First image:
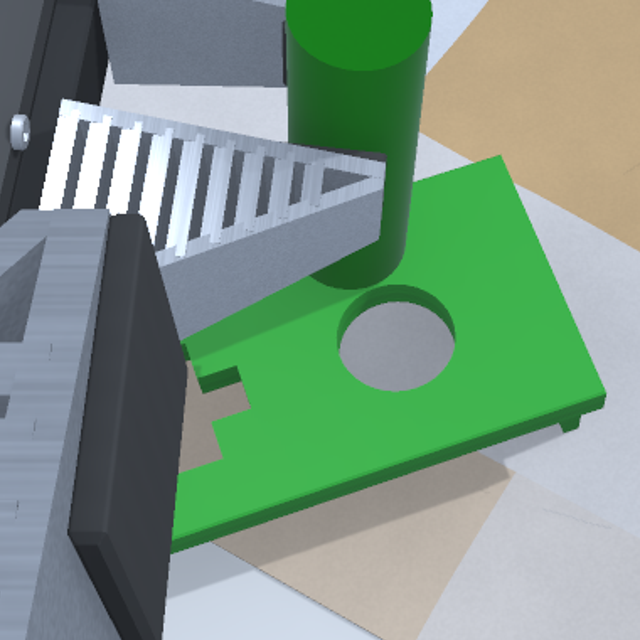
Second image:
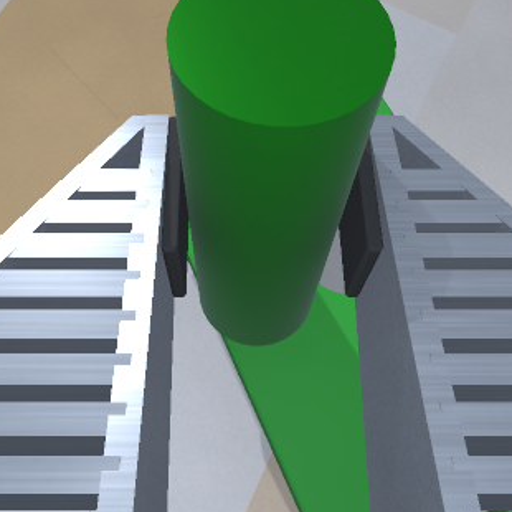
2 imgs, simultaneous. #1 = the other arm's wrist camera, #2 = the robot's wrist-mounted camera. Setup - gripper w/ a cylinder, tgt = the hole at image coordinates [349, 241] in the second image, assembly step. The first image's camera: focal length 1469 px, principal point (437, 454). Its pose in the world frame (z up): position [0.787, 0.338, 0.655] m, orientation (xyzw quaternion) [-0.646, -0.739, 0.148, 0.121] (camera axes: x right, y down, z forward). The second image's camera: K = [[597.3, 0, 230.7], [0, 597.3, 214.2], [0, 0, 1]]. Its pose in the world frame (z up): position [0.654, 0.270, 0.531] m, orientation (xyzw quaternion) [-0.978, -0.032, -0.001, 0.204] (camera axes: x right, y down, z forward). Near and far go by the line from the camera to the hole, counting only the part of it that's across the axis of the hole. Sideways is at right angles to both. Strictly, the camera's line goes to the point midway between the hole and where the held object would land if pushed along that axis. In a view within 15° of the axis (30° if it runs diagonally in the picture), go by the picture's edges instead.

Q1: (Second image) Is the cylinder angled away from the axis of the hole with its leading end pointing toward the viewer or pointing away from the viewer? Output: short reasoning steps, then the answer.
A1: If it were straight, the cylinder would be seen about 17° from end-on
It's seen about 22° from end-on
Its tail end leans 22 - 17 = 5° away from the viewer, so its leading end points toward the viewer
=> Toward
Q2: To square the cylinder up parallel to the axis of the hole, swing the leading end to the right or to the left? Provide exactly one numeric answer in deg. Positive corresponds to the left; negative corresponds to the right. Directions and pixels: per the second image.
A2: 3
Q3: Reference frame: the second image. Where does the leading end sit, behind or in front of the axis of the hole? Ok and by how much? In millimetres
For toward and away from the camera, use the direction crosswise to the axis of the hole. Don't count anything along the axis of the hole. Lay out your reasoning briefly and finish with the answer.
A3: The second image: leading end at (255, 290), hole at (349, 241)
The first image: leading end at (348, 239), hole at (396, 337)
Let g be the gap along the axis, d the offset away from the second image's camera, and s the offset to the right in the second image
s ≈ -12.7 mm
In the second image it looks -15.6 mm out along the axis: 0.41 g + 0.9 d + 0.12 s = -15.6
In the first image it looks 18.0 mm out along the axis: 0.45 g - 0.48 d - 0.75 s = 18.0
Solving: g = 1.4 mm, d = -16.3 mm
=> In front, 16.3 mm
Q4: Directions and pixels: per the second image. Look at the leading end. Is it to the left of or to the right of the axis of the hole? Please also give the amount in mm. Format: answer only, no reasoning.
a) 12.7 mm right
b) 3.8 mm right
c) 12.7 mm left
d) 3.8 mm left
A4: c
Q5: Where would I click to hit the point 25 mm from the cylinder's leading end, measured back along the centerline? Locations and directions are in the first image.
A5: (352, 159)
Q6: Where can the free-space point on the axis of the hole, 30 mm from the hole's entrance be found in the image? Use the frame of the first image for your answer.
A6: (388, 250)
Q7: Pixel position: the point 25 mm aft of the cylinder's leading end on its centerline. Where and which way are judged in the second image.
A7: (262, 225)
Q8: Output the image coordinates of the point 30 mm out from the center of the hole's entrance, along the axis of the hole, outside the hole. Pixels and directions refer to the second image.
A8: (390, 166)
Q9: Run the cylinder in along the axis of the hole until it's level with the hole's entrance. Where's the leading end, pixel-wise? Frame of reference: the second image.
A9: (255, 292)
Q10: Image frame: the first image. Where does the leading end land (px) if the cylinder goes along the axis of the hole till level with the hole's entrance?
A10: (349, 243)
